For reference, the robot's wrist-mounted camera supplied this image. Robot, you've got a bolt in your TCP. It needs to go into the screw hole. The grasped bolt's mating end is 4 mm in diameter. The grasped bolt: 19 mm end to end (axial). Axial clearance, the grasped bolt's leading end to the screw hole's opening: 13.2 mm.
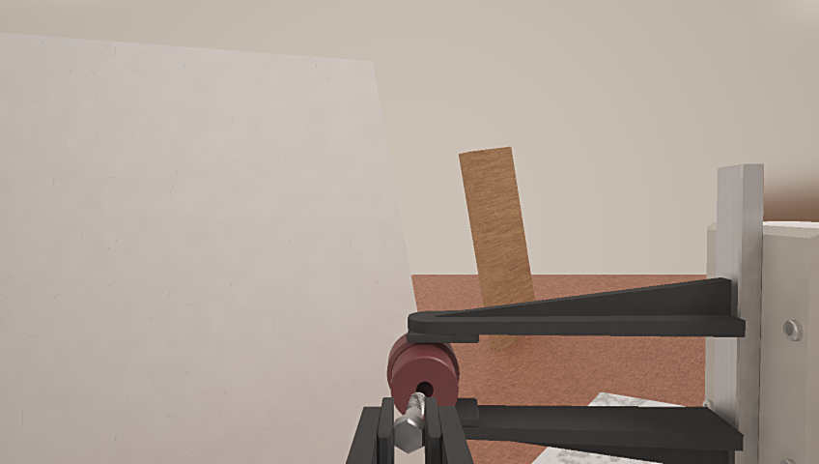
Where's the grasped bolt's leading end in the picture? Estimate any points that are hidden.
(418,400)

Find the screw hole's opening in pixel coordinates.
(424,390)

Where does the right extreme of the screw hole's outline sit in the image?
(433,389)

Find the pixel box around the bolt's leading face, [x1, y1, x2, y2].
[409, 391, 426, 408]

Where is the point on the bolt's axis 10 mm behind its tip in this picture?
(413,418)

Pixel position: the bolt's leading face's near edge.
(417,391)

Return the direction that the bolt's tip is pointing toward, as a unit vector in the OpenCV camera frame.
[0.13, -0.05, 0.99]

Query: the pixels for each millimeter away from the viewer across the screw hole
3.8

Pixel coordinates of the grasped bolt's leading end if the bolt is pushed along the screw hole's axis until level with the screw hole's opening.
(417,380)

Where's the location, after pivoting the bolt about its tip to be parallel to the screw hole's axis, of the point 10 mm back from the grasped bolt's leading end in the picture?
(419,418)

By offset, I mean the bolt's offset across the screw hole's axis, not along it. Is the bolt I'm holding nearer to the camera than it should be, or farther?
It's nearer than it should be.

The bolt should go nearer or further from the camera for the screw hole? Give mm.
Further, 3 mm.
